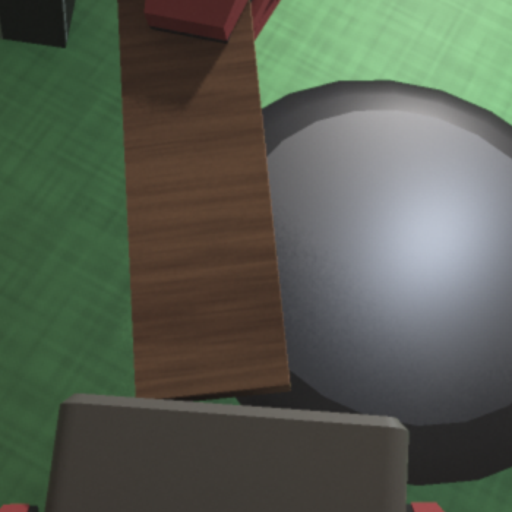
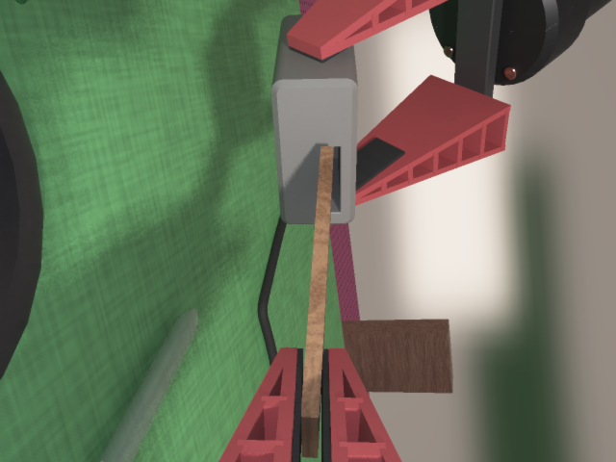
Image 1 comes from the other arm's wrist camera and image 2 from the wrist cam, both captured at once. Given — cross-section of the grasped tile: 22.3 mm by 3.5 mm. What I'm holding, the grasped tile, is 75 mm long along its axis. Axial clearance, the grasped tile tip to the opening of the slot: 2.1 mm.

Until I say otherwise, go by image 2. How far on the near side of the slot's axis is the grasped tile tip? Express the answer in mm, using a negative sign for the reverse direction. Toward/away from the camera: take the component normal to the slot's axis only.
4
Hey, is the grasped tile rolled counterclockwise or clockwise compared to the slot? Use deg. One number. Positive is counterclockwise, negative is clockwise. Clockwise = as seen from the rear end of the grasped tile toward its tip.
-2
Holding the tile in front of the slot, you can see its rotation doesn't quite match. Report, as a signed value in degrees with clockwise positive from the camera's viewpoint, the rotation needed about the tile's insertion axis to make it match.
-2 degrees
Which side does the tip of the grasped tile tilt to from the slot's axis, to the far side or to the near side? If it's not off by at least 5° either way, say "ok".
near side
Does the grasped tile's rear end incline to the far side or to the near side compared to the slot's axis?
far side
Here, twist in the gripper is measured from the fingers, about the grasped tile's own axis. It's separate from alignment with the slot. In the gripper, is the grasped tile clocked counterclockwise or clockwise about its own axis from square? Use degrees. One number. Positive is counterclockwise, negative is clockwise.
0
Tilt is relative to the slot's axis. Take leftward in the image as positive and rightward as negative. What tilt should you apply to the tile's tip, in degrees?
3°
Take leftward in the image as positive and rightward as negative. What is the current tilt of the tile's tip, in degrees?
-3°
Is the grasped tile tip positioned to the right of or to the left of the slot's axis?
left
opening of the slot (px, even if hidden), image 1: [185, 407]
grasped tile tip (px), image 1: [213, 397]
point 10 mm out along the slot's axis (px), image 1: [192, 339]
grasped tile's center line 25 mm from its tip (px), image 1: [201, 239]
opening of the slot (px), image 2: [332, 181]
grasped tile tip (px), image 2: [326, 175]
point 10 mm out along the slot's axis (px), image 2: [333, 202]
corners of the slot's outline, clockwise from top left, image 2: [324, 147], [340, 147], [340, 212], [325, 213]
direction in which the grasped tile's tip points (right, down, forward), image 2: [0.06, -0.77, 0.64]
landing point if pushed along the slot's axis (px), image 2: [326, 171]
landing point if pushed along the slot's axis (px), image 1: [212, 411]
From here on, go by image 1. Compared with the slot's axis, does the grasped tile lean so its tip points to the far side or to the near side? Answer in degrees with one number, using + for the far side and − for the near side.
-4
